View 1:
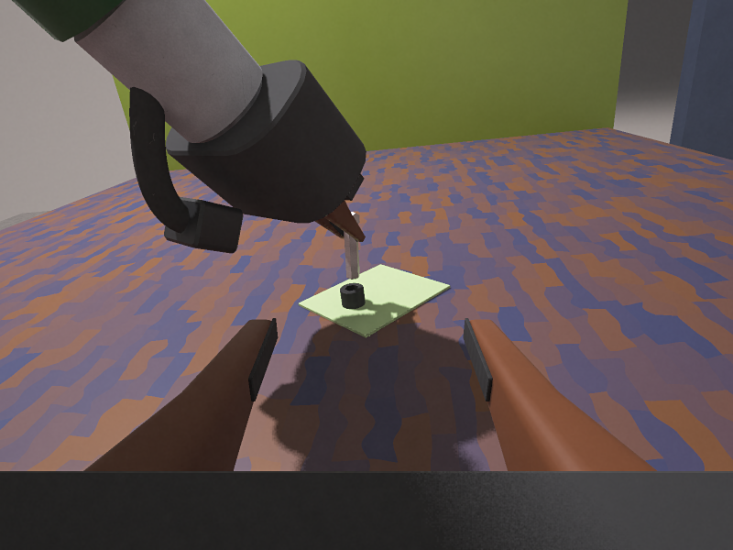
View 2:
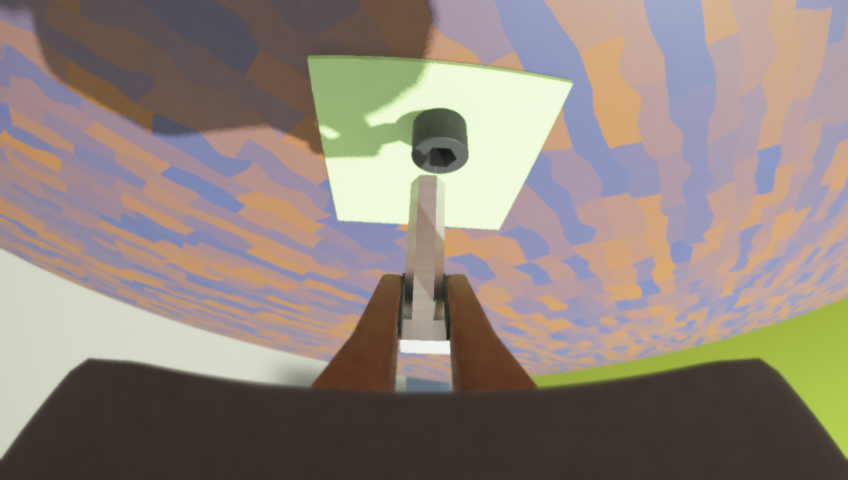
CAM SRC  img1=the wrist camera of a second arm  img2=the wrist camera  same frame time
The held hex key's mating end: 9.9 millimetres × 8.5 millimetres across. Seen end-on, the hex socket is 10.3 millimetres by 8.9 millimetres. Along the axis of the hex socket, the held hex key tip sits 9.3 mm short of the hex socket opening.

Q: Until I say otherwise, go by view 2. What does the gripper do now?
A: Swing the held hex key's tail end 4.7° towards the camera, pivoting on its tip. Twist it 5.1° clockwise, as seen from its tail end. Move the held hex key 4 mm right. Then push it straight in.
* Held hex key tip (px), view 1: (353, 277)
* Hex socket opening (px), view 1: (351, 287)
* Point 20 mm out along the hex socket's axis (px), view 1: (348, 262)
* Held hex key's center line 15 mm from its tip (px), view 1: (352, 257)
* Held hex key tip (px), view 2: (428, 181)
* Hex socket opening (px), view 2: (440, 157)
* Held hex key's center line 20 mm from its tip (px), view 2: (425, 247)
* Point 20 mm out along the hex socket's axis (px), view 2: (440, 214)
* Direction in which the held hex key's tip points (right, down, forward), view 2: [0.04, -0.92, 0.38]
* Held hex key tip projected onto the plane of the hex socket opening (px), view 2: (428, 156)
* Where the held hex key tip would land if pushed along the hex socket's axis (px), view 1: (354, 289)
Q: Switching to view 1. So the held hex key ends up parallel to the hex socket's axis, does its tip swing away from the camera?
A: Yes
